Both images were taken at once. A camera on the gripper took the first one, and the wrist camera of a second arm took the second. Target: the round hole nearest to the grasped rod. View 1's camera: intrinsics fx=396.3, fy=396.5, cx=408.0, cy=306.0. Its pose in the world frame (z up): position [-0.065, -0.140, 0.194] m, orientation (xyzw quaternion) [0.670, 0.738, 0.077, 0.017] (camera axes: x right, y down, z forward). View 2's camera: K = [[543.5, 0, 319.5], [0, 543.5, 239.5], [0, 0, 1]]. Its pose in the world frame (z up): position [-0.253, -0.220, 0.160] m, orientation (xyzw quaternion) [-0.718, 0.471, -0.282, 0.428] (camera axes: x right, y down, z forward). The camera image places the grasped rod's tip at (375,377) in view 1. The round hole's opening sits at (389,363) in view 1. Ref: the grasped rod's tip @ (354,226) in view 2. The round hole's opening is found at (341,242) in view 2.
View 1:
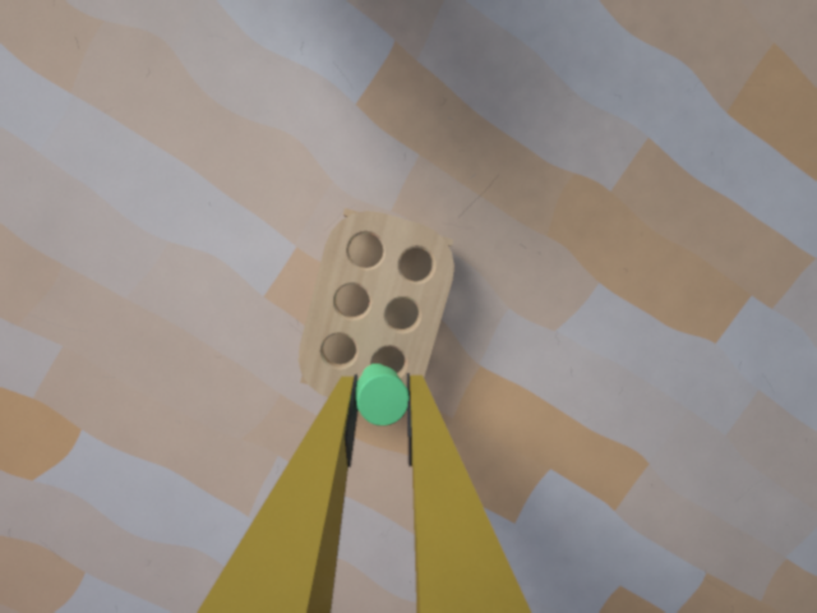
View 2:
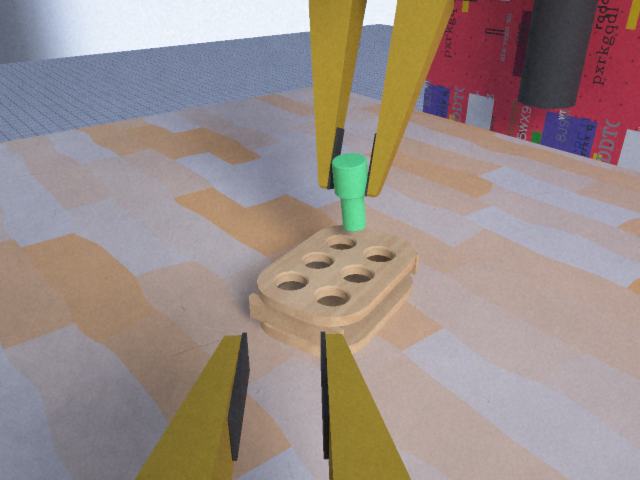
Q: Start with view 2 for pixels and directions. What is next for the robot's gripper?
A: Swing the grasped rod's rear end 6 degrees right and 5 degrees to the far side, pivoting on its tip. Shift the grasped rod 6.7 mm left and 2.1 mm to the near side. Then guide it straight in.
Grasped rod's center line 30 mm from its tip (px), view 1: (381,394)
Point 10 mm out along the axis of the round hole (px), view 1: (389,370)
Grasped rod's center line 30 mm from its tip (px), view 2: (350,175)
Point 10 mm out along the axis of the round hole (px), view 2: (341,225)
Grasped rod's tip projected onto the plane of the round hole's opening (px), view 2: (353,240)
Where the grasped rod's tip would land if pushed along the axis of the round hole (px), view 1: (375,371)
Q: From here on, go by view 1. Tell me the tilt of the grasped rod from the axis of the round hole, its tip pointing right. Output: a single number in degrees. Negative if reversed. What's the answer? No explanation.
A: -4
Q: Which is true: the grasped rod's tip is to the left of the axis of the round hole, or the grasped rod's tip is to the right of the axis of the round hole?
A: Left
